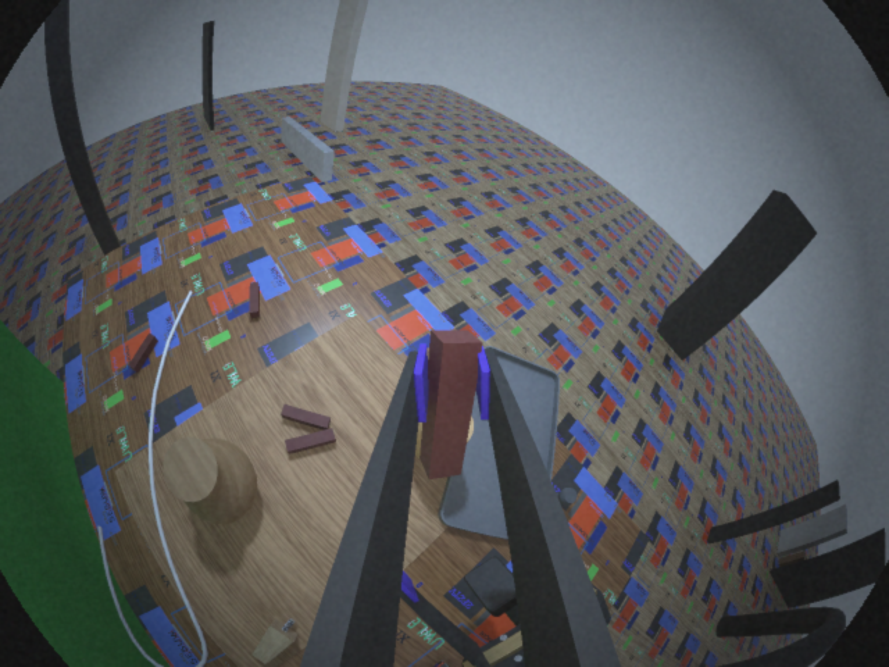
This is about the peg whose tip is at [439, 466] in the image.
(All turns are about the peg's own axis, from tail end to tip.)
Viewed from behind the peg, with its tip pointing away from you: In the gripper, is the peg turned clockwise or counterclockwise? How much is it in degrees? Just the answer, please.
counterclockwise, 20 degrees
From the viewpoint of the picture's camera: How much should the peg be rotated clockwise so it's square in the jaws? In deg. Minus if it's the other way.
+20
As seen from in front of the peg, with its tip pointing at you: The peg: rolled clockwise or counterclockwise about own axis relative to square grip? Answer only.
clockwise
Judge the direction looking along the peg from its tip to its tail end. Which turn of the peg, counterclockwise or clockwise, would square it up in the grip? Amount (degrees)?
counterclockwise, 20 degrees
